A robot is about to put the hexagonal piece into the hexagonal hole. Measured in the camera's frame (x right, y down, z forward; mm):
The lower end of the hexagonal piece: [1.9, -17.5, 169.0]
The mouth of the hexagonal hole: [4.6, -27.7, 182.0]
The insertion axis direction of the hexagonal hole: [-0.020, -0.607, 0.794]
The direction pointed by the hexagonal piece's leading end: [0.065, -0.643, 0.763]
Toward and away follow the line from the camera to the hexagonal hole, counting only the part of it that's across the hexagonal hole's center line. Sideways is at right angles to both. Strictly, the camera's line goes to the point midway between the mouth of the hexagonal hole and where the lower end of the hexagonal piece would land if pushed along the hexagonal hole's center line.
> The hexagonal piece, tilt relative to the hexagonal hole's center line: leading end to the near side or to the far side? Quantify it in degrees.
2.3 deg to the near side
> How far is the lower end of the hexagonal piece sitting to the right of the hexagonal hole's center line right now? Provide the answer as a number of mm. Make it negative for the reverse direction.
-3.1
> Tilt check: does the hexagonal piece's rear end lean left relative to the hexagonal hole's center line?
Yes
